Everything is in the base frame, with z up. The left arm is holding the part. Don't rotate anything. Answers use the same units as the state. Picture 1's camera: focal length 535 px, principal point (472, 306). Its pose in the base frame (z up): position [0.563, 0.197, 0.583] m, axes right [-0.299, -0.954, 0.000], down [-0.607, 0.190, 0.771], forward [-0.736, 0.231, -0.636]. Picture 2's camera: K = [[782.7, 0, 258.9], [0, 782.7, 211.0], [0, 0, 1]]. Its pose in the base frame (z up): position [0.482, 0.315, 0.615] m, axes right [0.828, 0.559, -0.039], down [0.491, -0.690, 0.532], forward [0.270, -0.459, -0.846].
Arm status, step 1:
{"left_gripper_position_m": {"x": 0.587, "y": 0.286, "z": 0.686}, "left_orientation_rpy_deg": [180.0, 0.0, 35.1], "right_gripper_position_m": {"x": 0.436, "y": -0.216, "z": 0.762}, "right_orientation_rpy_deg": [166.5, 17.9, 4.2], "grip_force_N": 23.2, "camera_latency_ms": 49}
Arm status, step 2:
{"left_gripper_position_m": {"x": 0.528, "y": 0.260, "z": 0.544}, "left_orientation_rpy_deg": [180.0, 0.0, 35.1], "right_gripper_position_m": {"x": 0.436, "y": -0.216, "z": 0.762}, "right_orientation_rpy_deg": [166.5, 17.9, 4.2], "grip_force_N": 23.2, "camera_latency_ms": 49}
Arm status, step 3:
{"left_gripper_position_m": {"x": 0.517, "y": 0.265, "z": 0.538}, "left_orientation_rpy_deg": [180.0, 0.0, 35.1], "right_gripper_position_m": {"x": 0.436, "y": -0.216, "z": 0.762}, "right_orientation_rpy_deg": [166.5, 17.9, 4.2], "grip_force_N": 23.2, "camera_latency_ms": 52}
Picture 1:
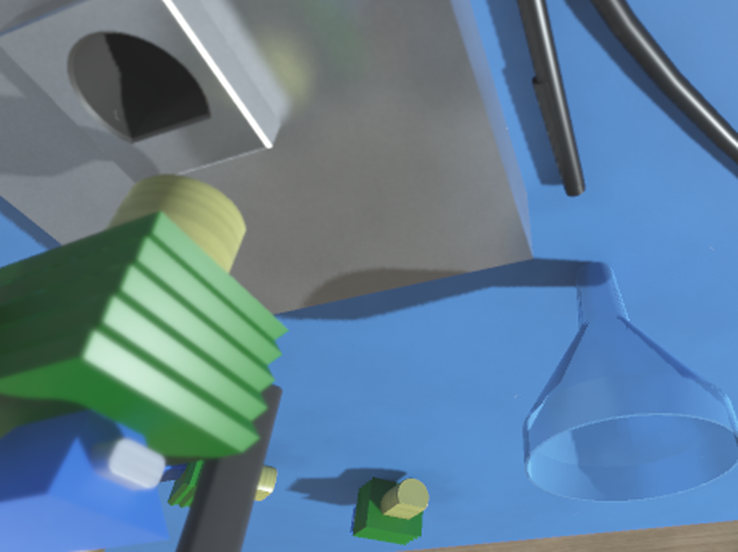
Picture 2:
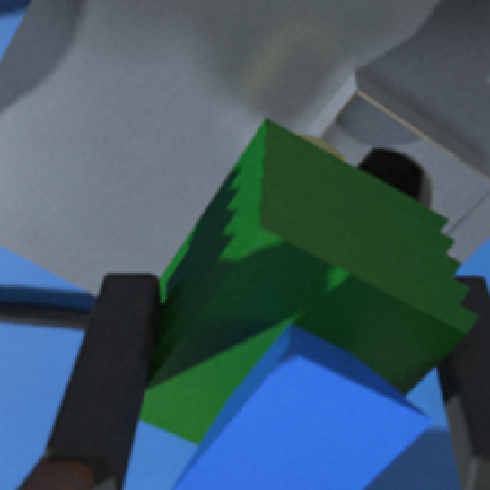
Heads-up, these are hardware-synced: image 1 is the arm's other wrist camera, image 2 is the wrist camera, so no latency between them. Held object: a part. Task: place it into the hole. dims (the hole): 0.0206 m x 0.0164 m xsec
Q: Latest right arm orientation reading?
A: [166.5, 17.9, 4.2]
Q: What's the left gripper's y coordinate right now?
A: 0.265
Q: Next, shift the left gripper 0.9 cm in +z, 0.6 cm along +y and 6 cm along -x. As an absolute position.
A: {"x": 0.457, "y": 0.271, "z": 0.547}
